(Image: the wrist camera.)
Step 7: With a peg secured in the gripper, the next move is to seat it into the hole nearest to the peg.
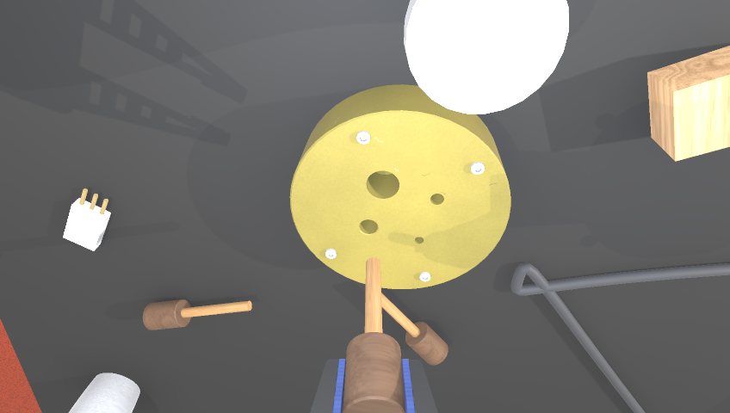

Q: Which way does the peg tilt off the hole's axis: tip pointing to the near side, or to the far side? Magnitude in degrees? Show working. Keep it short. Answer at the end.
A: If it were straight, the peg would be seen about 43° from end-on
It's seen about 37° from end-on
Its back end leans 43 - 37 = 6° to the near side, so its tip points to the far side
=> 6° to the far side
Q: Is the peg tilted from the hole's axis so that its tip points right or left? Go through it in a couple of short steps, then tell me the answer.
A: Tip at (373, 263)
50 mm back along its center line: (373, 372)
If it were straight, that would be at (361, 384)
The difference has a component of 10.9 px right
At about 3.56 px/mm, that's 10.9 / 3.56 = 3.1 mm
Its back end leans asin(3.1 / 50) = 4° that way, so its tip points left
=> Left
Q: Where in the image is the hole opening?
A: (368, 227)
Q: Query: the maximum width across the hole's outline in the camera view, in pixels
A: 18
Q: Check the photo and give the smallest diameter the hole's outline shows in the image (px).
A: 14
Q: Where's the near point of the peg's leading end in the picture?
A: (373, 257)
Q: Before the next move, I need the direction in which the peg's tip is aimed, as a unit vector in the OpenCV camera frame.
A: [0.01, -0.49, 0.87]
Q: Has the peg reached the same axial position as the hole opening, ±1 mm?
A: No
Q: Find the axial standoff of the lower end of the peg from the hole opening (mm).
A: 21.3
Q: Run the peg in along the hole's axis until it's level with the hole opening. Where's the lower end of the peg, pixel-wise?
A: (376, 228)
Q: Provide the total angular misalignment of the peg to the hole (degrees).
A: 7
